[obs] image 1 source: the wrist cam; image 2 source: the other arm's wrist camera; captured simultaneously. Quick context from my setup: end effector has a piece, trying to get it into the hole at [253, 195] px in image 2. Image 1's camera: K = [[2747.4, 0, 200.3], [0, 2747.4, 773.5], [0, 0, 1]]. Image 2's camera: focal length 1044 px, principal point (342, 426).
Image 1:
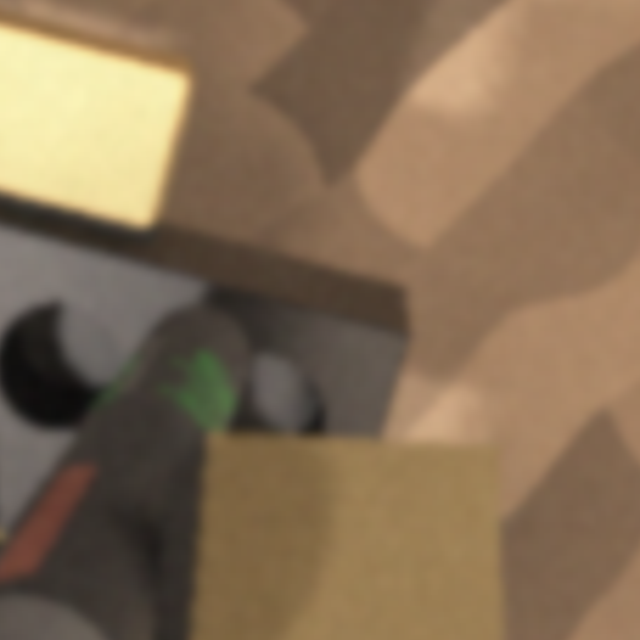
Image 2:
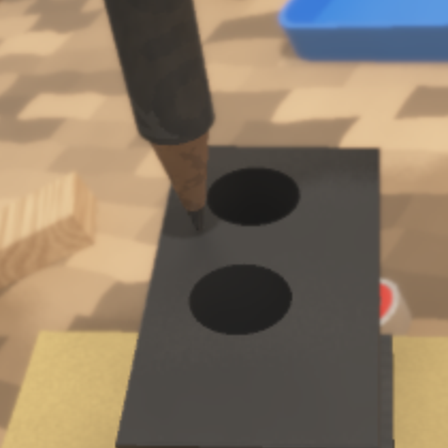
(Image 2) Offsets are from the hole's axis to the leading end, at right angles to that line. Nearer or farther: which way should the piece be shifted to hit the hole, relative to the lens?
Farther

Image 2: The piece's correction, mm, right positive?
6.9 mm

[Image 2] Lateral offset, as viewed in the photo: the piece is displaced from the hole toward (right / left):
Left

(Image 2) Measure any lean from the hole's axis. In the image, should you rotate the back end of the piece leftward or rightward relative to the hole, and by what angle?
Rightward, 4°

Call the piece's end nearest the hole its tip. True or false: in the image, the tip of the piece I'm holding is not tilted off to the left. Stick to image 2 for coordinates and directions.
True

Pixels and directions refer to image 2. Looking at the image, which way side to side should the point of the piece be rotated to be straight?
Left
